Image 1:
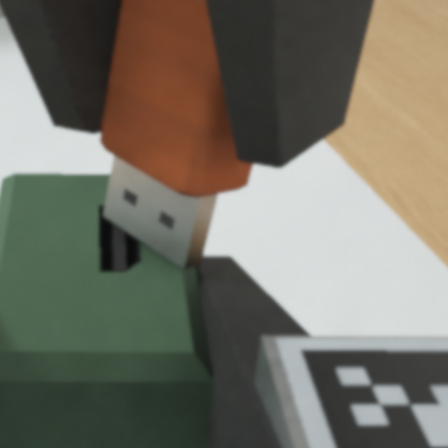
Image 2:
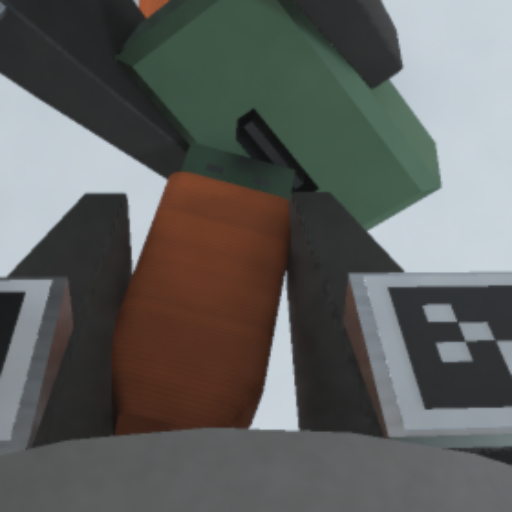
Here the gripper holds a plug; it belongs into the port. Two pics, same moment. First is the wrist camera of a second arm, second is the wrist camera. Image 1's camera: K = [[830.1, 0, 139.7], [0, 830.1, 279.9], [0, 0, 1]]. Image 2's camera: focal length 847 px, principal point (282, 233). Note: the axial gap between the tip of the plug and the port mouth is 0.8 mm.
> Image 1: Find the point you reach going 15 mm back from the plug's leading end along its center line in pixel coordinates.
(182, 114)
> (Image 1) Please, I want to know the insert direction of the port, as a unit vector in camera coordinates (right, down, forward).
[-0.04, 0.81, 0.59]
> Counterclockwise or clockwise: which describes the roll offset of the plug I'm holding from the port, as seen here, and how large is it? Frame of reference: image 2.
Counterclockwise, 37.9°.
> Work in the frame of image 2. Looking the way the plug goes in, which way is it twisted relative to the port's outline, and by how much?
Counterclockwise, 37.9°
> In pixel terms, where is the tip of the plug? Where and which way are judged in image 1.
(155, 239)
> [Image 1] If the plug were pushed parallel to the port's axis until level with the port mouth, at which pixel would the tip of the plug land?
(155, 245)
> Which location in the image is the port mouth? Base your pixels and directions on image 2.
(273, 158)
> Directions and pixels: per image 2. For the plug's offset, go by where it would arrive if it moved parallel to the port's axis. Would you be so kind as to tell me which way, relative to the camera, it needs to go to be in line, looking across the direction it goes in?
Toward the camera
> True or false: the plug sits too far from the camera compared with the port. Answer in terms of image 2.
True
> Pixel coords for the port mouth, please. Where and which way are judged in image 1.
(119, 237)
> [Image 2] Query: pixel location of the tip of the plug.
(240, 167)
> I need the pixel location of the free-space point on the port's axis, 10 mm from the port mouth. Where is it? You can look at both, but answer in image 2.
(265, 195)
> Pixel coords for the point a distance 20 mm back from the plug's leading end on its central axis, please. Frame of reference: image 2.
(211, 274)
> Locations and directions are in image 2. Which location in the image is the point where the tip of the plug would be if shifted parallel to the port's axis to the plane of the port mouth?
(241, 165)
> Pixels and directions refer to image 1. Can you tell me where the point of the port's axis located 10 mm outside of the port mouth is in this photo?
(121, 160)
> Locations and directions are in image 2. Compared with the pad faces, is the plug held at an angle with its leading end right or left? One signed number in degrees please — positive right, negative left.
11.4
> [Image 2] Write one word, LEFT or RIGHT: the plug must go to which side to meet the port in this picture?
RIGHT
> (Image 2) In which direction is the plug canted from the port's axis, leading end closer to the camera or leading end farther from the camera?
closer
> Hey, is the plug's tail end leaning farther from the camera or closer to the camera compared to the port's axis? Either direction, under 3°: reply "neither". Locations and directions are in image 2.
farther
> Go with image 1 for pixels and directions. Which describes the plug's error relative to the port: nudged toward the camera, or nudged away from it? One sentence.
It's nudged toward the camera.
